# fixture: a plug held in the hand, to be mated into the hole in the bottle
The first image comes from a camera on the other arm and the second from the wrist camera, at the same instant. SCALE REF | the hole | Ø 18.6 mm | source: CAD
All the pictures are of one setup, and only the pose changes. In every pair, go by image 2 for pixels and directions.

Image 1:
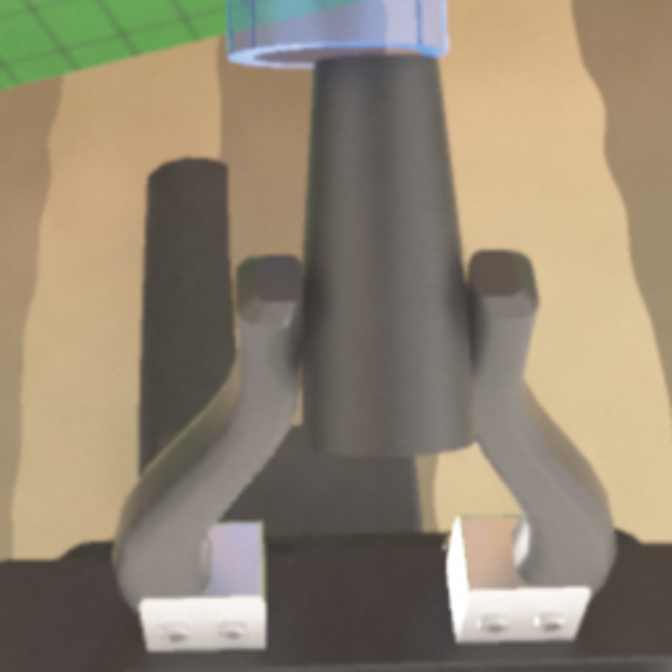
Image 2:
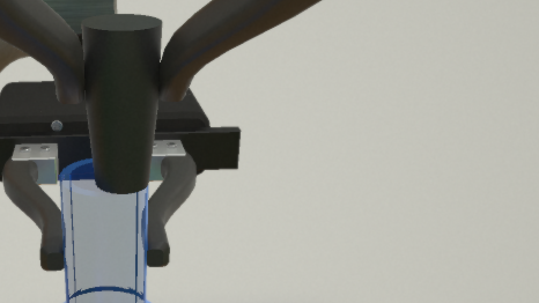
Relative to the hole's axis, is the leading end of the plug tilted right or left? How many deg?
0°
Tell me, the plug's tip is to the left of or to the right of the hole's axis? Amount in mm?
Right, 4.8 mm
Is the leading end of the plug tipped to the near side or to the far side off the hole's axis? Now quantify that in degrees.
0°
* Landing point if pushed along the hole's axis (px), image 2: x=122, y=182
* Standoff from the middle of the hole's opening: 0.2 mm

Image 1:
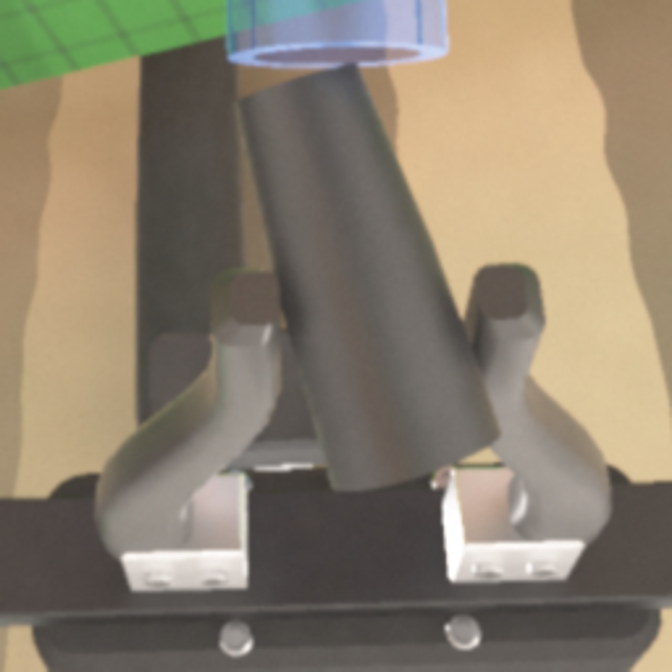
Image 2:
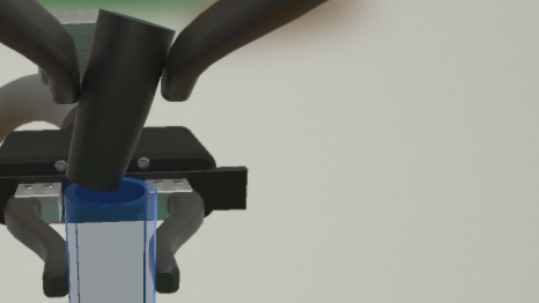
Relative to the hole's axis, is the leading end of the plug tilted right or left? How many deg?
Left, 16°
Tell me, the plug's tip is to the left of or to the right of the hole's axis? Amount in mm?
Left, 4.6 mm
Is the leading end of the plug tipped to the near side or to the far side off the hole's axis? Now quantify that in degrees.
Near side, 1°
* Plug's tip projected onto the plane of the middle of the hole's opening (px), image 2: x=92, y=192
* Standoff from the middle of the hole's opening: 2.9 mm

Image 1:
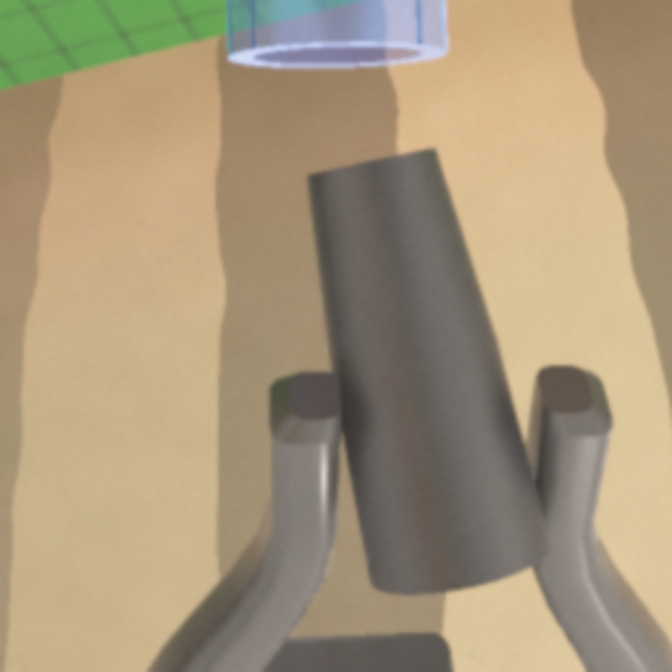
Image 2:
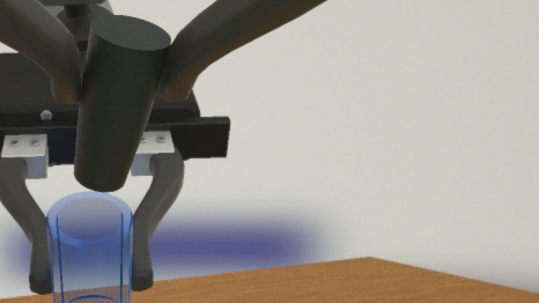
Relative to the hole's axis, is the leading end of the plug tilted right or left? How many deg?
Left, 11°
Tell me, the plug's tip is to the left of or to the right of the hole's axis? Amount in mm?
Right, 3.0 mm
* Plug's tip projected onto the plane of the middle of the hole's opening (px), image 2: x=100, y=209
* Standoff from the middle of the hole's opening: 11.7 mm

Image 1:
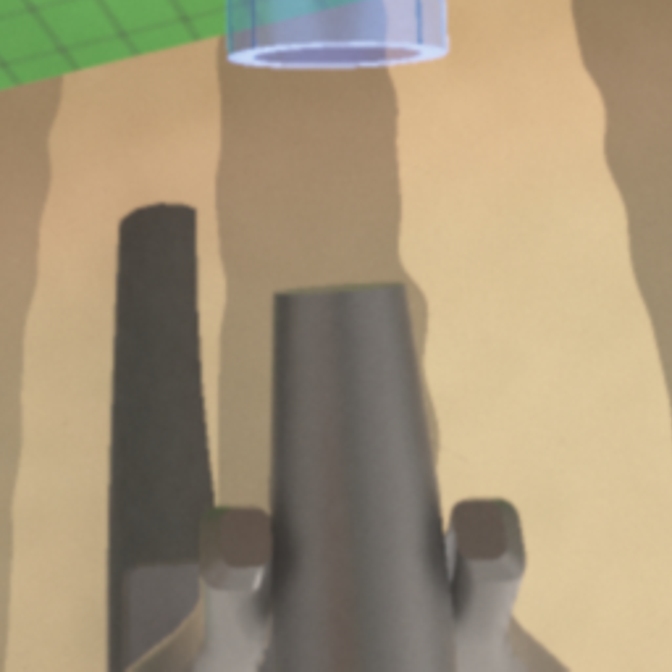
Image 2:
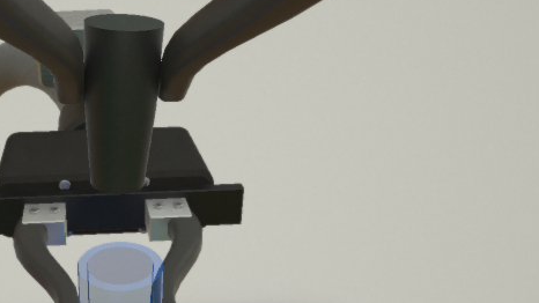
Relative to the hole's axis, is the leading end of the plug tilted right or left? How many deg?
Left, 2°
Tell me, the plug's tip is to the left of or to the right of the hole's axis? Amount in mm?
Left, 0.8 mm
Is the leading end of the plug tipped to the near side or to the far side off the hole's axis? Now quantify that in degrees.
0°
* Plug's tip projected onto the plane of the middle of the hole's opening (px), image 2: x=117, y=260
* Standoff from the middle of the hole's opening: 24.8 mm

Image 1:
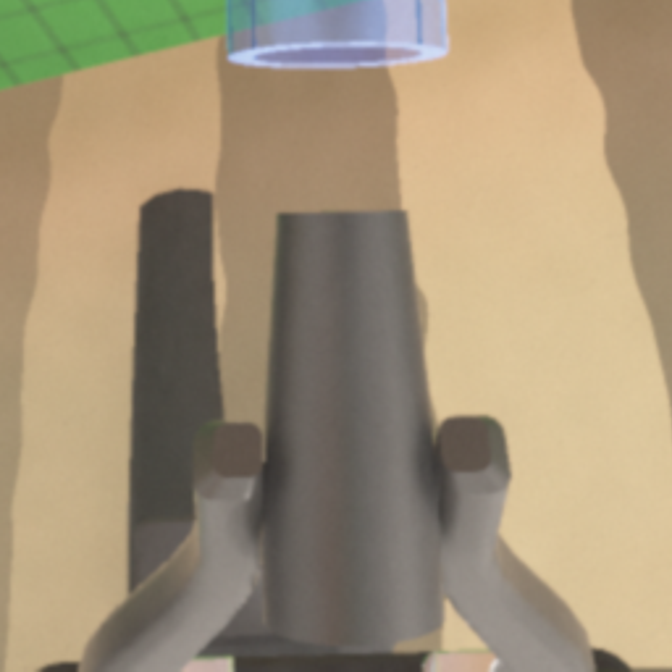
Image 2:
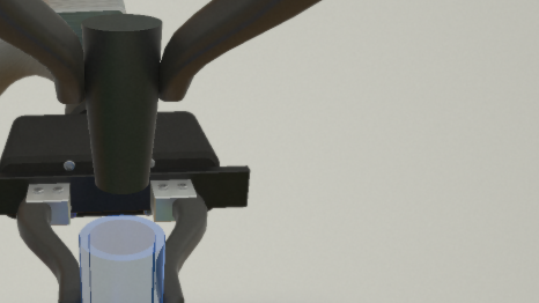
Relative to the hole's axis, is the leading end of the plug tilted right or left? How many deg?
0°
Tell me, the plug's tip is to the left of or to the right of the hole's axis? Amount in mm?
0.0 mm
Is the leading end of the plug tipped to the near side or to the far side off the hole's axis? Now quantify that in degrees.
0°
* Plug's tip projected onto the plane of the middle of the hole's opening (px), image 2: x=122, y=236
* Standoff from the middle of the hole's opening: 16.9 mm
